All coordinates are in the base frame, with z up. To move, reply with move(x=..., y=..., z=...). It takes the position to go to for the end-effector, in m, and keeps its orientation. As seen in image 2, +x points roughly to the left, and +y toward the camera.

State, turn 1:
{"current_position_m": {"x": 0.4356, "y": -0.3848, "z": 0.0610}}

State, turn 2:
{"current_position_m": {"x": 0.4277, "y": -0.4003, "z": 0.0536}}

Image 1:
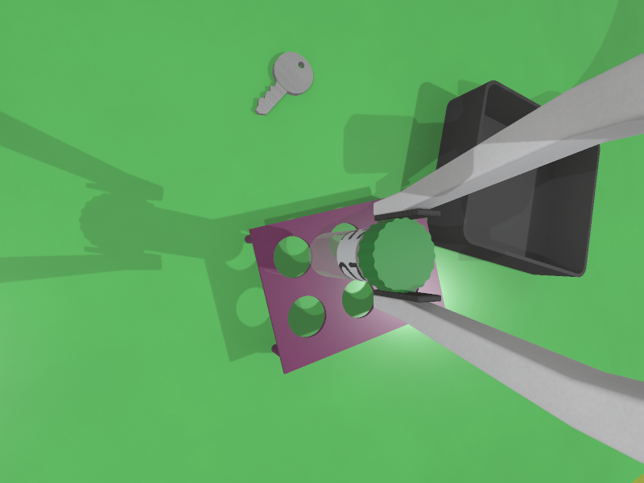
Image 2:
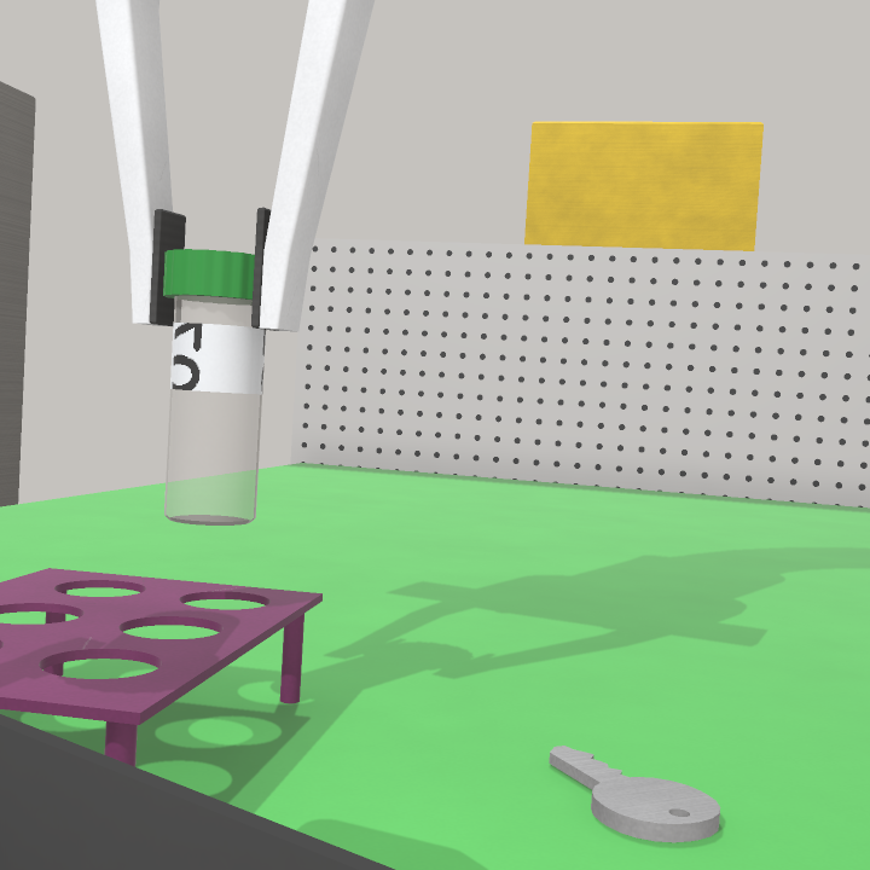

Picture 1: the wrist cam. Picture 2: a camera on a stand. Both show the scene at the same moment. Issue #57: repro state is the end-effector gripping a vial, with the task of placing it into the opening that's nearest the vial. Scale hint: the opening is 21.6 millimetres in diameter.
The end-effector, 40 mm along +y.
move(x=0.4277, y=-0.3603, z=0.0536)
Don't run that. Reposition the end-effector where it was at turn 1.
move(x=0.4356, y=-0.3848, z=0.0610)
